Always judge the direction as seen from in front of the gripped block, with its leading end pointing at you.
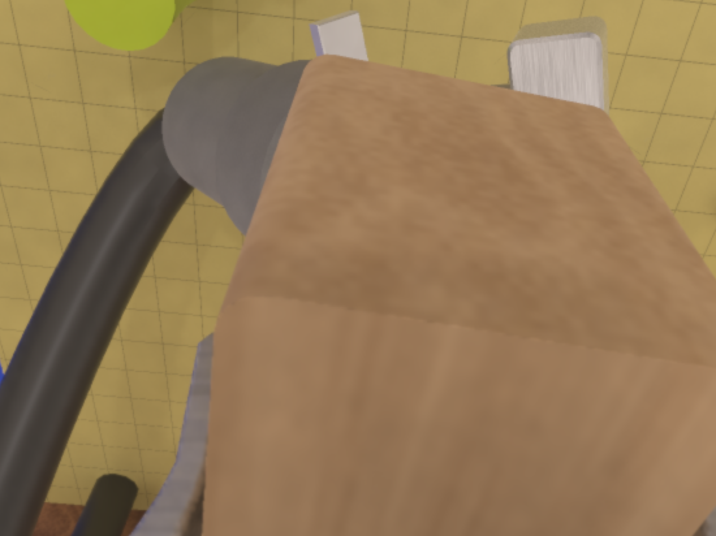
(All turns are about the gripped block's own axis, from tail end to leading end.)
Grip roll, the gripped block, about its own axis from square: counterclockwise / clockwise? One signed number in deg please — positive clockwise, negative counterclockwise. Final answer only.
-12

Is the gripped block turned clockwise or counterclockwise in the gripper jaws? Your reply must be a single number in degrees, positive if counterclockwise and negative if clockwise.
12
